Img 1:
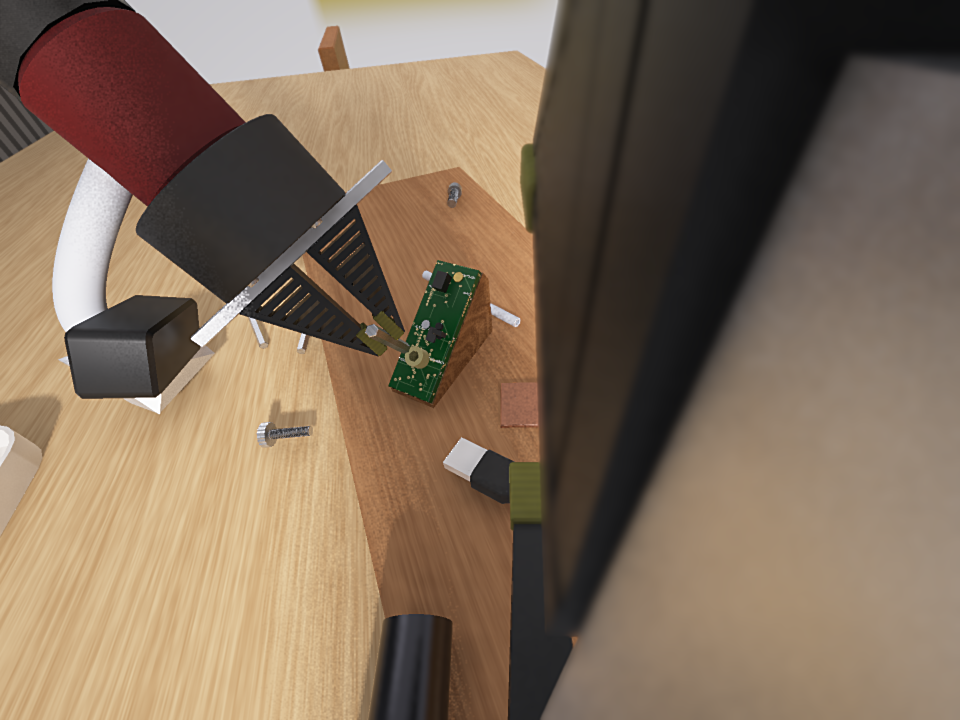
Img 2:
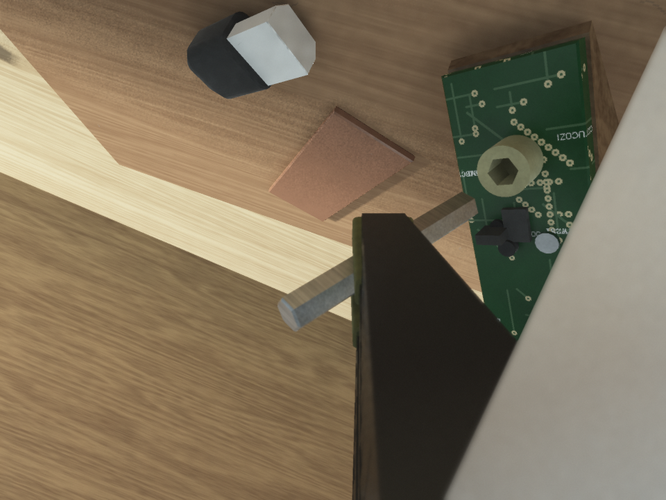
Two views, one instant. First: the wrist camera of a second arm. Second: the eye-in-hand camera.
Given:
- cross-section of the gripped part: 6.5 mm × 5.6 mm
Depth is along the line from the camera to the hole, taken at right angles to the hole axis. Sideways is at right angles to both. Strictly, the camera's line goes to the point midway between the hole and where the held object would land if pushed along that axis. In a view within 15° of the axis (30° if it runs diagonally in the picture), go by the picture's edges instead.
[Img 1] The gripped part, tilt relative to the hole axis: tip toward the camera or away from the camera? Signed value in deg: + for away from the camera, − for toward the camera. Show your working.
Tip at [405, 348]
30 mm back along its center line: [385, 337]
If it were straight, that would be at [374, 334]
The difference has a component of 10.2 px toward the camera
At about 1.68 px/mm, that's 10.2 / 1.68 = 6.1 mm
Its rear end leans asin(6.1 / 30) = 12° that way, so its tip points away from the camera
Final answer: 12
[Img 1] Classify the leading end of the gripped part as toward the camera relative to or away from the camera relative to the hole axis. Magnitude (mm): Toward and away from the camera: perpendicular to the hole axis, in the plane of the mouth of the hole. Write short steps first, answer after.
Img 1: tip at [405, 348], hole at [413, 356]
Img 2: tip at [466, 205], hole at [502, 171]
Let g be the gap along the axis, d the offset away from img 1's camera, and s the offset downward in img 1
s ≈ -2.3 mm
In img 1 it looks 6.0 mm out along the axis: 0.52 g + 0.85 d + 0.01 s = 6.0
In img 2 it looks 9.6 mm out along the axis: 0.47 g - 0.7 d - 0.53 s = 9.6
Solving: g = 14.9 mm, d = -2.0 mm
Final answer: 2.0 mm toward
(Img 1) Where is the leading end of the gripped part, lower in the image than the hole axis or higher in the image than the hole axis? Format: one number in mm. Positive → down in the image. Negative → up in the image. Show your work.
Tip at [405, 348], hole at [413, 356]
Gap along the axis ≈ 14.8 mm
Pushed straight in, it lands at [417, 353]
Its miss has a component of 3.8 px up in the image
Scale that way ≈ 1.67 px/mm
Offset = 3.8 / 1.67 = 2.3 mm
Final answer: -2.3
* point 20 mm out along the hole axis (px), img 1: [395, 348]
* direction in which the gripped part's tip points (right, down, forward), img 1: [0.11, 0.14, 0.98]
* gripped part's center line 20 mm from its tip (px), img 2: [401, 245]
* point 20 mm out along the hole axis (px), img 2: [463, 204]
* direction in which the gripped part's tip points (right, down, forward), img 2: [0.77, -0.43, 0.48]
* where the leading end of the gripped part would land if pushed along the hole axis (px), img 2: [494, 181]
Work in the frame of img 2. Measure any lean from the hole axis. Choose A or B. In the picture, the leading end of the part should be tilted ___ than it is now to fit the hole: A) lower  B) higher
A
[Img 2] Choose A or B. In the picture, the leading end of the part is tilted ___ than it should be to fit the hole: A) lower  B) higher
B
